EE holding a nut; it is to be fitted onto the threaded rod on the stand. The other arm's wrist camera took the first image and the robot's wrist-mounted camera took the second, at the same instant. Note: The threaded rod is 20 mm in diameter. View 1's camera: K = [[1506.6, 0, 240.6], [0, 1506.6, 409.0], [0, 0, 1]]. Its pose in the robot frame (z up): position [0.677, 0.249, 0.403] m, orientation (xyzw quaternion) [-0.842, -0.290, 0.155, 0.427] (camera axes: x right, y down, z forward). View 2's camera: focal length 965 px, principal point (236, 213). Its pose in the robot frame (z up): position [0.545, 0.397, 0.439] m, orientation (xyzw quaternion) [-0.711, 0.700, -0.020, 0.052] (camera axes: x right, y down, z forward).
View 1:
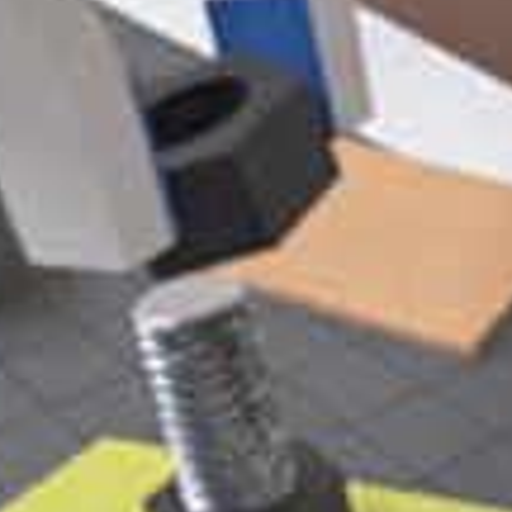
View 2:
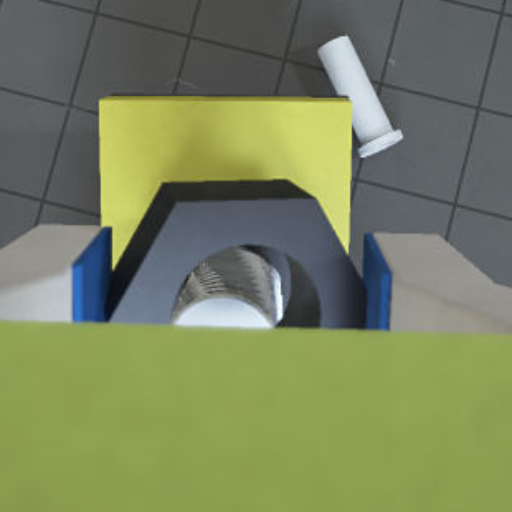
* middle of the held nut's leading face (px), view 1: (229, 210)
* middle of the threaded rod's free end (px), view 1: (187, 296)
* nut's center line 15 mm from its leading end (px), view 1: (190, 125)
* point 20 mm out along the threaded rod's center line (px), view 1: (156, 180)
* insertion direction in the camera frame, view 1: [0.23, 0.88, 0.42]
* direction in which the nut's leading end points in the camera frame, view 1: [0.37, 0.75, 0.55]
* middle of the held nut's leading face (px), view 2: (224, 286)
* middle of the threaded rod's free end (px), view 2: (222, 349)
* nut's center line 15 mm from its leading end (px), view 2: (244, 315)
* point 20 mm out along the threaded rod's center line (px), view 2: (214, 393)
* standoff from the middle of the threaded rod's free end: 1.6 cm
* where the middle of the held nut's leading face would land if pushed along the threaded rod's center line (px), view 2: (230, 261)
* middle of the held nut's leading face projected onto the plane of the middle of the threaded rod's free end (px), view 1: (253, 306)

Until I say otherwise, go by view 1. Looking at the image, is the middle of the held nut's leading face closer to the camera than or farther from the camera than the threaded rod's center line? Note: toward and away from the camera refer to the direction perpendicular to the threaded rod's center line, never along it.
closer

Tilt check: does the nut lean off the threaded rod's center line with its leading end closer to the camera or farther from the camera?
farther

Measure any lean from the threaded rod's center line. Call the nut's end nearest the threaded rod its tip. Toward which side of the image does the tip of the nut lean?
Right

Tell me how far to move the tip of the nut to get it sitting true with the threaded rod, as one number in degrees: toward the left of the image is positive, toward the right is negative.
10°
